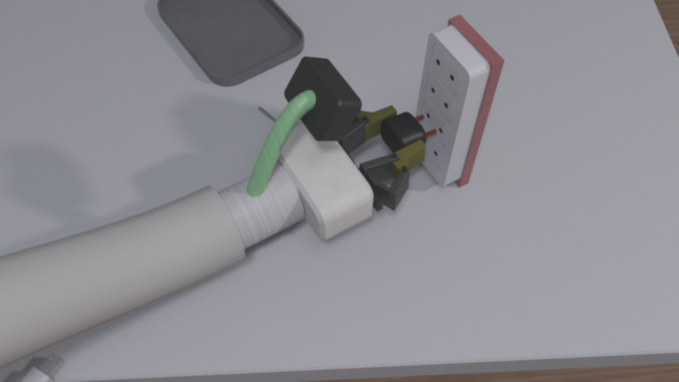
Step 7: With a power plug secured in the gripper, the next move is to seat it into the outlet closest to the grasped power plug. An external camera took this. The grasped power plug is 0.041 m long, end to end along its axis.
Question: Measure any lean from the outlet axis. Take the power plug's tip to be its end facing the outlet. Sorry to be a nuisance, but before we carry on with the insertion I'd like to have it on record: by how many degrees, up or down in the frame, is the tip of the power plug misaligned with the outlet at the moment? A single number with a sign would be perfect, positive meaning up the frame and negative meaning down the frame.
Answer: -3°
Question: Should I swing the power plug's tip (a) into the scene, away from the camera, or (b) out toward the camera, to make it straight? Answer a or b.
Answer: b
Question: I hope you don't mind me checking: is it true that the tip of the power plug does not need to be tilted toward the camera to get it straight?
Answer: No
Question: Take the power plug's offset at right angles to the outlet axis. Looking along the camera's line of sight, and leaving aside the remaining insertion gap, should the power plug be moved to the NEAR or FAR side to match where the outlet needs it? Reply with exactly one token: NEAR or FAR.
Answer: NEAR
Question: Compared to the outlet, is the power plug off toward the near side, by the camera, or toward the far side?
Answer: Toward the far side, 3.9 mm.
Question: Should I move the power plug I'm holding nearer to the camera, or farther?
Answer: I should move it nearer.
